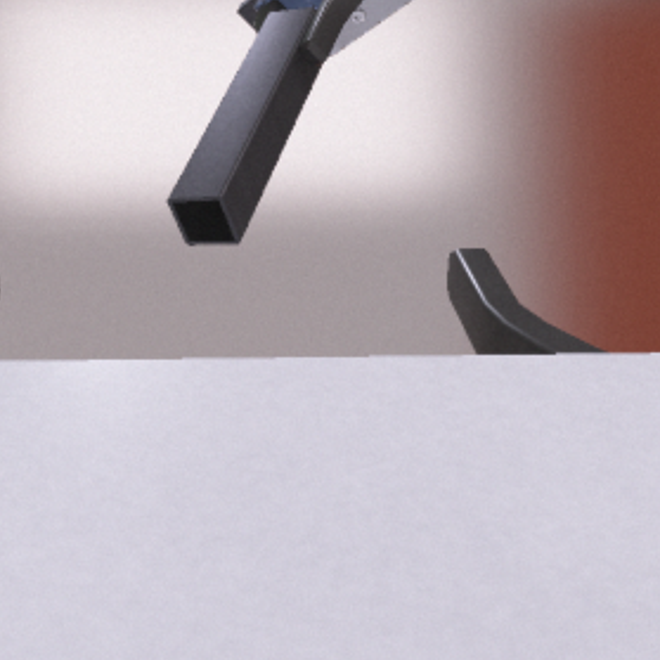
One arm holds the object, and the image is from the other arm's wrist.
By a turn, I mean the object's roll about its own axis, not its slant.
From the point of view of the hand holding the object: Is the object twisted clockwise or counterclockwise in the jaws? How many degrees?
29° counterclockwise

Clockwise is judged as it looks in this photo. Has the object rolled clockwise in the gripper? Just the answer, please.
yes

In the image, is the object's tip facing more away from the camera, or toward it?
toward

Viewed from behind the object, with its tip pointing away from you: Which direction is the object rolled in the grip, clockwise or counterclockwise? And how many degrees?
29° counterclockwise

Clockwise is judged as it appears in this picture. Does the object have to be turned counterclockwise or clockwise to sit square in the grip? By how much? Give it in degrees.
29° counterclockwise
